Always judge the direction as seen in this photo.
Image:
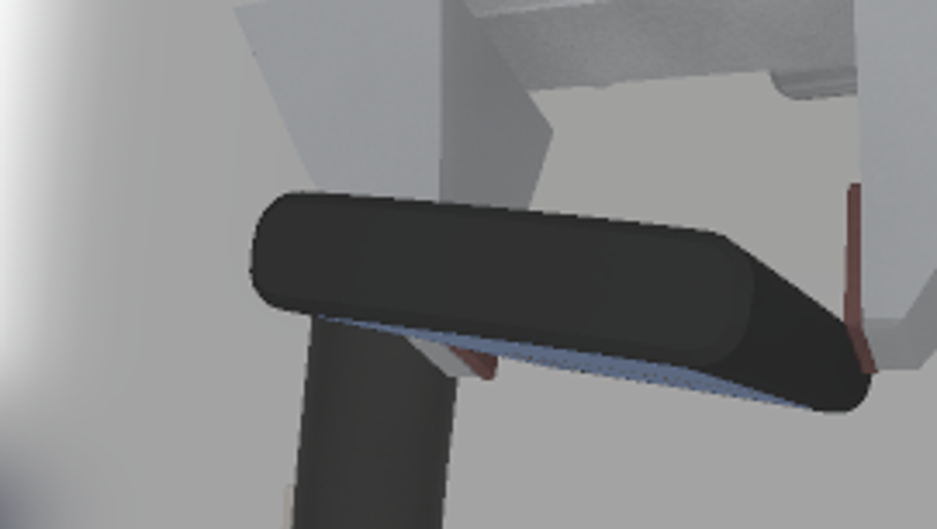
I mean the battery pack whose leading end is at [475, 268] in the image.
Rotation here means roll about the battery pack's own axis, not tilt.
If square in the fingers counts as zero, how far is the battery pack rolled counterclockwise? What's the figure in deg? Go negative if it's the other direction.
-10
